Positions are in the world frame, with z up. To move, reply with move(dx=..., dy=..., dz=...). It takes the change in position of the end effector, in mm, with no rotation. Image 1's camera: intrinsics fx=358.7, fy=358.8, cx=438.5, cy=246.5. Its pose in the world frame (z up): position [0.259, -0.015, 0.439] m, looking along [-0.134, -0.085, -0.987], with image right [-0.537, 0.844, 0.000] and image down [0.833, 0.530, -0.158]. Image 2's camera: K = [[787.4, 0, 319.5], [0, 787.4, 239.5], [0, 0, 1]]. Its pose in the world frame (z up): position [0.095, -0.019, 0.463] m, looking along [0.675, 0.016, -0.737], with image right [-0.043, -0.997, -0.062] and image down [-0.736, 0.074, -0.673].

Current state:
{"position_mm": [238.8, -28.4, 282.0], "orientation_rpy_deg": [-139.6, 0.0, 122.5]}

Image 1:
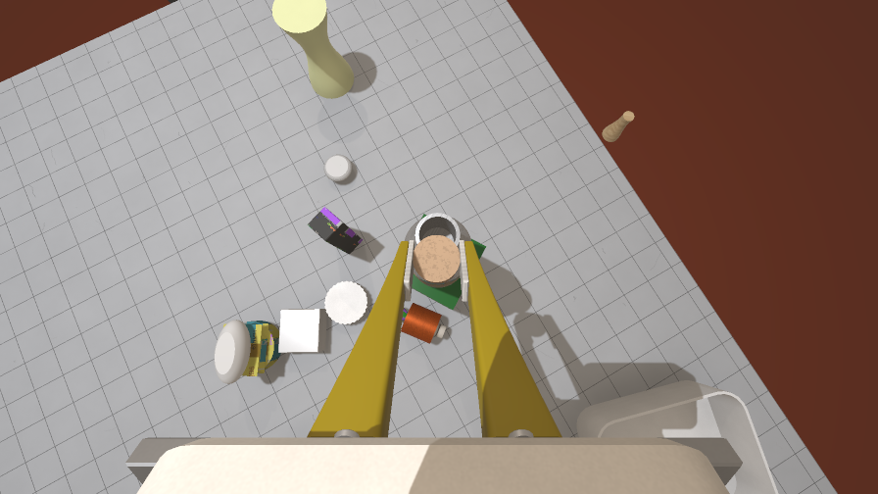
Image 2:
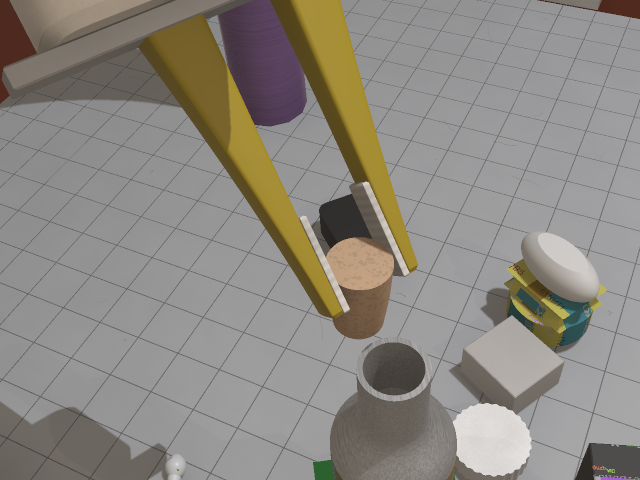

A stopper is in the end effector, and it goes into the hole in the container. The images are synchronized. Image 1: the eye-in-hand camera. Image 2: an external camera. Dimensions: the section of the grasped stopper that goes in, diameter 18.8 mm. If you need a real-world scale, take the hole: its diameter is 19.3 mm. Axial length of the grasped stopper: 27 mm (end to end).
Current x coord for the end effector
238.8 mm

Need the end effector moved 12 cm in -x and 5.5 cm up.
move(dx=-120.0, dy=0.0, dz=55.0)
